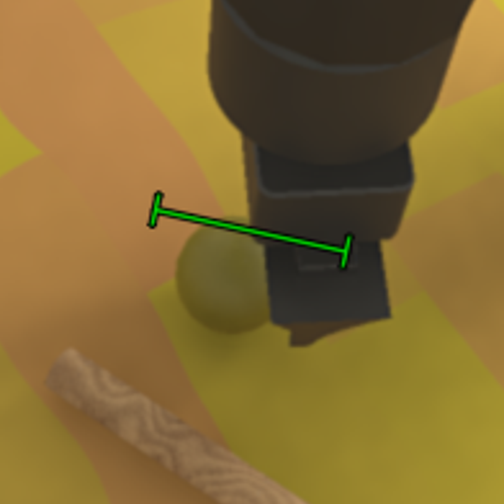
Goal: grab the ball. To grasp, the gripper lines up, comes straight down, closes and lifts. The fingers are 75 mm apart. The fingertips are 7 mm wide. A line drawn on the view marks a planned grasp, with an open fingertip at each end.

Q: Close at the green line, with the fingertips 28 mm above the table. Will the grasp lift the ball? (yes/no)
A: no
